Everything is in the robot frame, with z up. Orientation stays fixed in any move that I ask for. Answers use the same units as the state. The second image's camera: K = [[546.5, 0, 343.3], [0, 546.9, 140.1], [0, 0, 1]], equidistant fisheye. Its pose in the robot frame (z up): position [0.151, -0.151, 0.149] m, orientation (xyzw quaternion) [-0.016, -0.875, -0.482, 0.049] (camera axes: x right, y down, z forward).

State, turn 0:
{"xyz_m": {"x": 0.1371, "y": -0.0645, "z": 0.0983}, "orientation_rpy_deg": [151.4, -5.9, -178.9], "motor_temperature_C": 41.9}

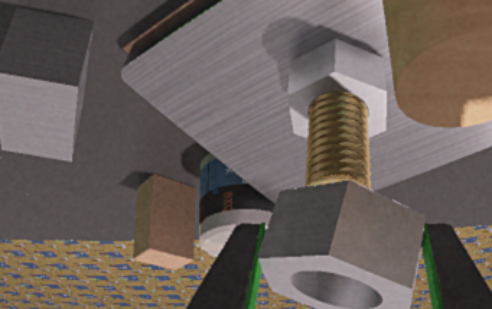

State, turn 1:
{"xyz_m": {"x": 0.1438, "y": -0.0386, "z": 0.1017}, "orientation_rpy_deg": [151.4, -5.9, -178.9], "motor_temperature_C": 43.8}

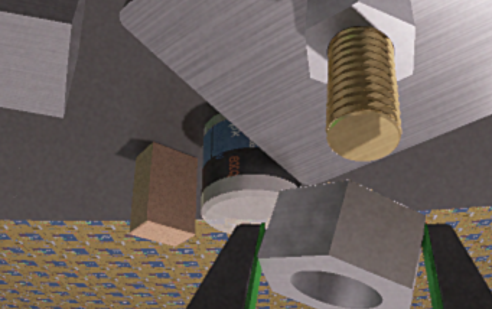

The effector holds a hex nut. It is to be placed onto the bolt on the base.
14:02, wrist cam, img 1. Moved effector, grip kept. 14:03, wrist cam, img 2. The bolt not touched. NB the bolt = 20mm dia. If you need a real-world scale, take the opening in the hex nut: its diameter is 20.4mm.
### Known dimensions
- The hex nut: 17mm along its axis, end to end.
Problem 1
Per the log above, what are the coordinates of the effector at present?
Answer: {"x": 0.1438, "y": -0.0386, "z": 0.1017}
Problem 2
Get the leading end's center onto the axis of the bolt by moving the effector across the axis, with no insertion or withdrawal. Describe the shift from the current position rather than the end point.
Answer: {"x": -0.0029, "y": 0.0001, "z": 0.0003}
